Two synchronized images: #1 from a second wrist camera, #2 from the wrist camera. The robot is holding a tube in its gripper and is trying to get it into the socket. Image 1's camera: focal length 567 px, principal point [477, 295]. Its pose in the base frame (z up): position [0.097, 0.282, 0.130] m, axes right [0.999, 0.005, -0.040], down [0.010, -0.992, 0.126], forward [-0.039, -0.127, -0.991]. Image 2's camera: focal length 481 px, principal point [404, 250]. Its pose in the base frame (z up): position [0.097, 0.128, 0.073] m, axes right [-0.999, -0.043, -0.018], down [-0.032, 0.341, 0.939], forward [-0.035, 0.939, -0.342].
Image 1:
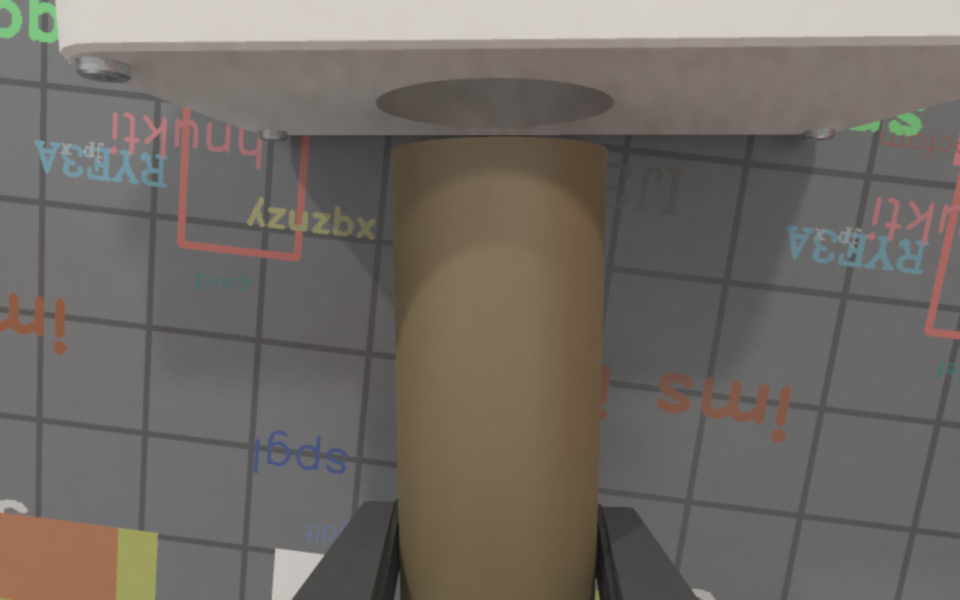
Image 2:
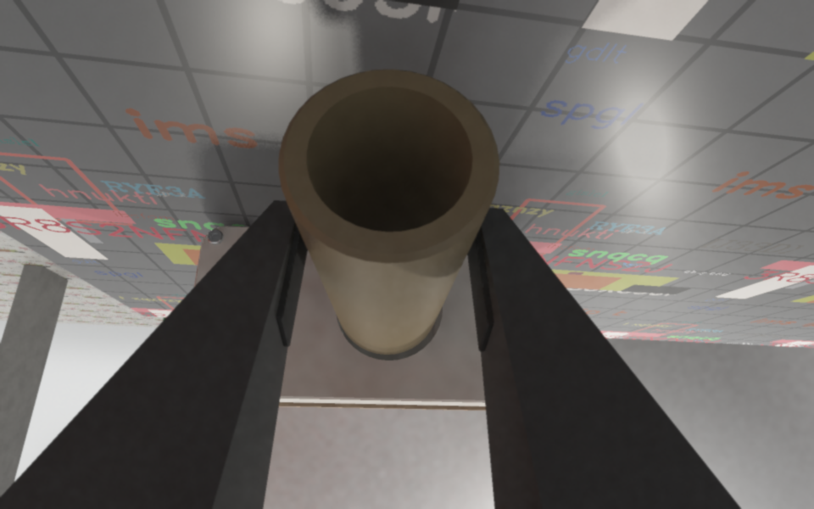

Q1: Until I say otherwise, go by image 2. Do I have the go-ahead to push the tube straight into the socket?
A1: Yes. It's lined up and straight, so slide it straight in.
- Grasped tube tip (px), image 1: [498, 152]
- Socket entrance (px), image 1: [494, 107]
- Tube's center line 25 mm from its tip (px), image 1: [498, 300]
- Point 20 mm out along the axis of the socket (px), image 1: [493, 227]
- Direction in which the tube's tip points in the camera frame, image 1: [0.00, -0.99, -0.13]
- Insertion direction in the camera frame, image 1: [0.00, -0.99, -0.13]
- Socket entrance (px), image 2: [389, 306]
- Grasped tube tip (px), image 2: [387, 303]
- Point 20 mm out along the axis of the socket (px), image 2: [390, 292]
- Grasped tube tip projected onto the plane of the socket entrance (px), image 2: [387, 308]
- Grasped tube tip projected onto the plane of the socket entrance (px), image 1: [499, 106]
